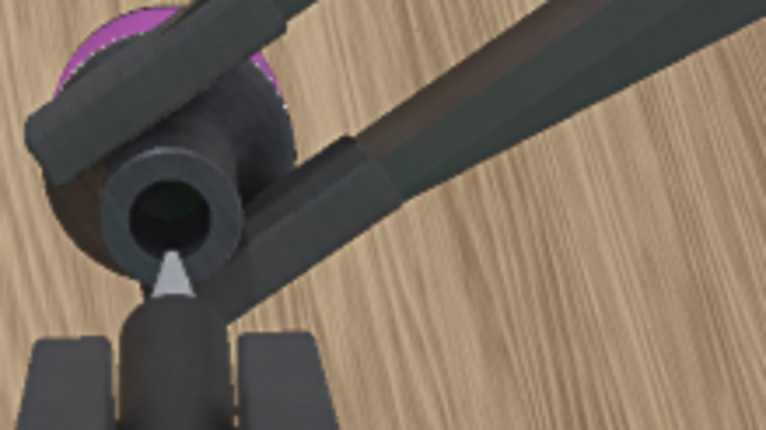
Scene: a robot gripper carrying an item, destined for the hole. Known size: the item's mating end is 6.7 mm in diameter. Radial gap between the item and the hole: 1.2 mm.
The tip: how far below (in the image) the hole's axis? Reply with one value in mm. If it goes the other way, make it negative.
2.0
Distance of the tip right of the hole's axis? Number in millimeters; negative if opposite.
0.1
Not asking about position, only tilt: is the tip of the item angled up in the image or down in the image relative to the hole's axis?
up
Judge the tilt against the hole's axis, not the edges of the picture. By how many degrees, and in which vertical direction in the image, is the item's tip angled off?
10° up
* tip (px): (171, 256)
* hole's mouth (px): (170, 220)
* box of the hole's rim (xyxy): [128, 179, 211, 260]
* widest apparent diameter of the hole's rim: 83 px
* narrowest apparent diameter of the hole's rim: 81 px
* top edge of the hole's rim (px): (170, 179)
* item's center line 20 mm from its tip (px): (174, 342)
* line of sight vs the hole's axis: 14°
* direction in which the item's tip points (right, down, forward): [-0.02, -0.46, 0.89]
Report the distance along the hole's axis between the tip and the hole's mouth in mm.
Hard to tell when looking along the axis: roughly 0 to 12 mm. A side view would help.
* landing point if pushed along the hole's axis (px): (171, 238)
